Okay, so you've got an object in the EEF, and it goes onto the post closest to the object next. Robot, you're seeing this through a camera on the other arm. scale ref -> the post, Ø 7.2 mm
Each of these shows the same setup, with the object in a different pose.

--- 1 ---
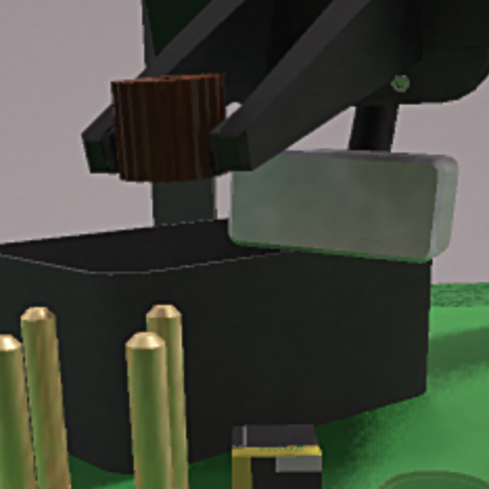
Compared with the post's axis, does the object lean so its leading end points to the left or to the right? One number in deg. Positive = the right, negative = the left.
1

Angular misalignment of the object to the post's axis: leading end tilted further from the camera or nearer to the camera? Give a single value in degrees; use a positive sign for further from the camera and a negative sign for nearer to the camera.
4

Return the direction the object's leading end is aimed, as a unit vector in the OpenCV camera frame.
[0.06, 0.91, 0.41]

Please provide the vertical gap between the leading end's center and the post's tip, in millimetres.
26.2

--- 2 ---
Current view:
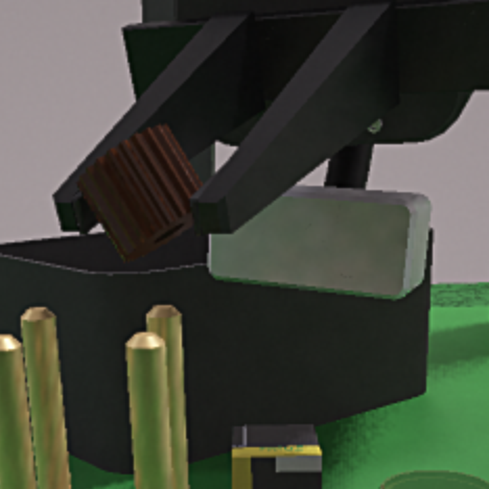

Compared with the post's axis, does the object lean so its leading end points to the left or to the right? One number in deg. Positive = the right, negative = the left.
29

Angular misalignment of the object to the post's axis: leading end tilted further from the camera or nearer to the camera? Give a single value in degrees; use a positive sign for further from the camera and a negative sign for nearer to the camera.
-16

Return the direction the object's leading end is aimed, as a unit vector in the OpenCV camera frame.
[0.53, 0.85, 0.09]

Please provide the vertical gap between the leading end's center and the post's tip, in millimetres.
14.8

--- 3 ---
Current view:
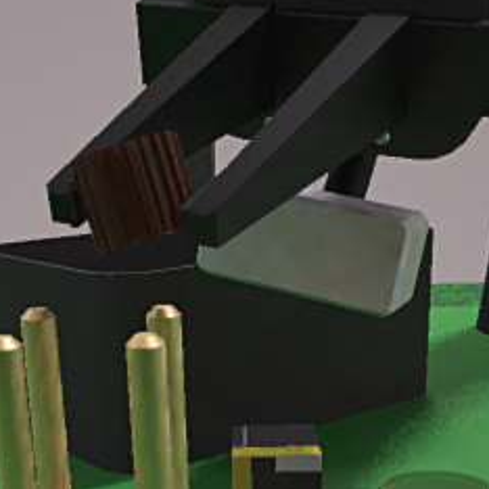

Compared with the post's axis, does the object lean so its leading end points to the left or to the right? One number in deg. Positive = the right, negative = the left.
14

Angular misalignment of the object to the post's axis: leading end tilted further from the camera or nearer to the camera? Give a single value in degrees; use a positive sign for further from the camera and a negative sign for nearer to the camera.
-7

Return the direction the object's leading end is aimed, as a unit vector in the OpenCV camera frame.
[0.29, 0.93, 0.23]

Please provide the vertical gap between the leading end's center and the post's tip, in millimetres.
14.4

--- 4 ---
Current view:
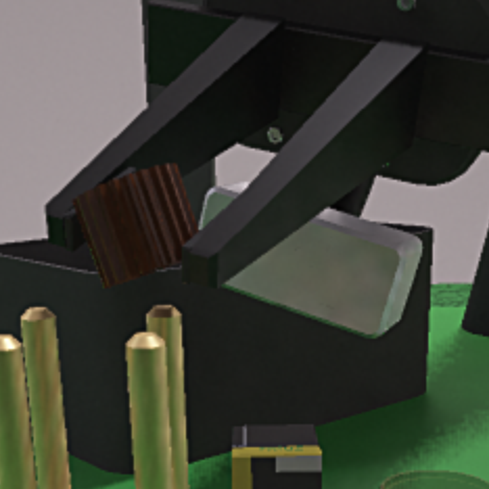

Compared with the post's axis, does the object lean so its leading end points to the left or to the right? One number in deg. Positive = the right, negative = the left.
17

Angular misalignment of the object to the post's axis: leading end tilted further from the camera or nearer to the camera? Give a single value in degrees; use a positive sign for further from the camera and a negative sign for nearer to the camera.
-10

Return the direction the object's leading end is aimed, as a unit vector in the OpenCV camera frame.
[0.33, 0.93, 0.18]

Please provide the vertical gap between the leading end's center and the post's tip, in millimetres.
8.3

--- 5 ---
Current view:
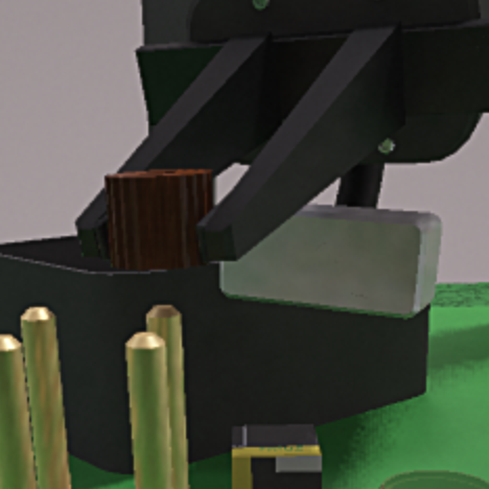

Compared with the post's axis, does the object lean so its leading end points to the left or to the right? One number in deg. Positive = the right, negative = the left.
0

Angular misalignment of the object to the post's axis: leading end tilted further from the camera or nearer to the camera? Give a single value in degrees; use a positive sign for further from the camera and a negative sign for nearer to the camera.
0

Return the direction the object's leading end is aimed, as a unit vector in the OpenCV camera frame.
[0.04, 0.94, 0.35]

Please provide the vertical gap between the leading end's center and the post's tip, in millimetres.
8.6

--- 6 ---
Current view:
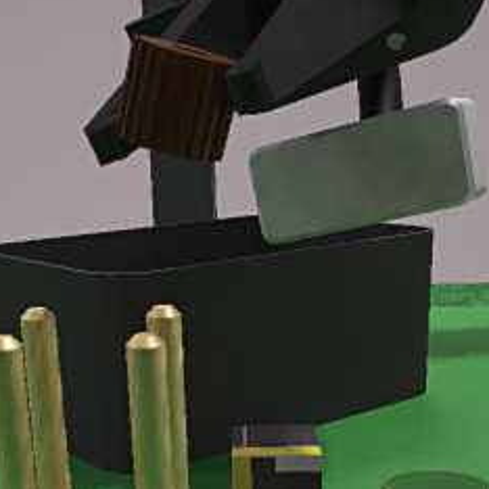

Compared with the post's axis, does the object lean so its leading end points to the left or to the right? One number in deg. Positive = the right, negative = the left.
-16

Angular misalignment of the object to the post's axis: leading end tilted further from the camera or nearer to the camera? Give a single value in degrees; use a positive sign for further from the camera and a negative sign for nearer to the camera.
8

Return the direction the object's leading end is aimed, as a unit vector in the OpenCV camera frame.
[-0.24, 0.86, 0.45]

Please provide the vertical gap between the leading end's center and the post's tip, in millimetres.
31.8
